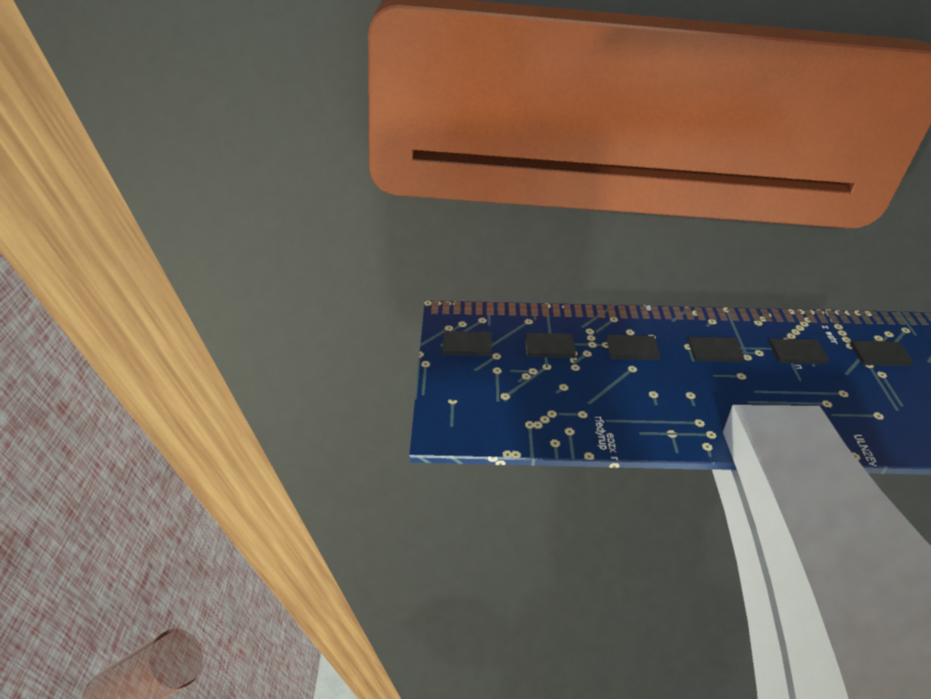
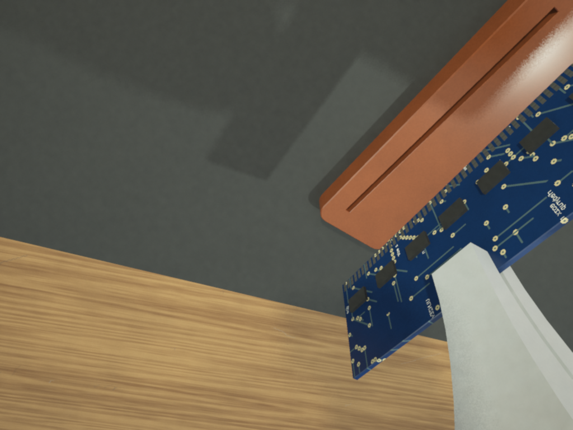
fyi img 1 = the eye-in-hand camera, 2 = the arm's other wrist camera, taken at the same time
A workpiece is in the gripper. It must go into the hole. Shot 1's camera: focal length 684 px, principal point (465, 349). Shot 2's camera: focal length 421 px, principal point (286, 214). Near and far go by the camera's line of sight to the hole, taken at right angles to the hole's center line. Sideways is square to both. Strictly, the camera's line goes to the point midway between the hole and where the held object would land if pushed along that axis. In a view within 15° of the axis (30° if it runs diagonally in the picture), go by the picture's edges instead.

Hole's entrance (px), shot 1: (636, 171)
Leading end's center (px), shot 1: (694, 309)
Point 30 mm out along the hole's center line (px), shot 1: (667, 240)
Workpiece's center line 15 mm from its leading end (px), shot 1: (715, 364)
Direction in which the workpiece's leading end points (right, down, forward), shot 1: [0.02, -0.66, 0.75]
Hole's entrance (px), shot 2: (435, 127)
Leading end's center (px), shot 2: (444, 189)
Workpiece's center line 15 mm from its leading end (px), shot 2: (459, 220)
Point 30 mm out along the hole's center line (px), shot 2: (460, 171)
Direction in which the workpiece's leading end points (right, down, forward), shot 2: [0.02, -0.61, 0.79]
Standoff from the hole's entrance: 41.2 mm
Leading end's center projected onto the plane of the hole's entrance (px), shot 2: (412, 125)
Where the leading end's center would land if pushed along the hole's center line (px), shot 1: (647, 204)

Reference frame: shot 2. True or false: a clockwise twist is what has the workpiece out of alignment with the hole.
False

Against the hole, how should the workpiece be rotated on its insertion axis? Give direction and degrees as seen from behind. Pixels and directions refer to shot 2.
Clockwise 4°

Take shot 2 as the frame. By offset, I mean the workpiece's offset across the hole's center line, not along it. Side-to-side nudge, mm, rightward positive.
6.8 mm

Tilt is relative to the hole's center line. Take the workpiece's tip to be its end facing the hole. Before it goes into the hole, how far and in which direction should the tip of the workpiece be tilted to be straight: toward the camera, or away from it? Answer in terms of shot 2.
2° toward the camera

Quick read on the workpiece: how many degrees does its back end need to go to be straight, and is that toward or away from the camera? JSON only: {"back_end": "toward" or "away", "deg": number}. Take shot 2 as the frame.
{"back_end": "away", "deg": 2}

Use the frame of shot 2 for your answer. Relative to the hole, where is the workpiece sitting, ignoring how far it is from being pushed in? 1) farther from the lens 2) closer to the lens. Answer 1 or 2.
2

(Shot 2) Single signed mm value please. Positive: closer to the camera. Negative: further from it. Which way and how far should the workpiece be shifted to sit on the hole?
-5.7

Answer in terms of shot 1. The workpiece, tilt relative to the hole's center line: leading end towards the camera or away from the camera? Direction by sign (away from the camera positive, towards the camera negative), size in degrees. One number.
-1
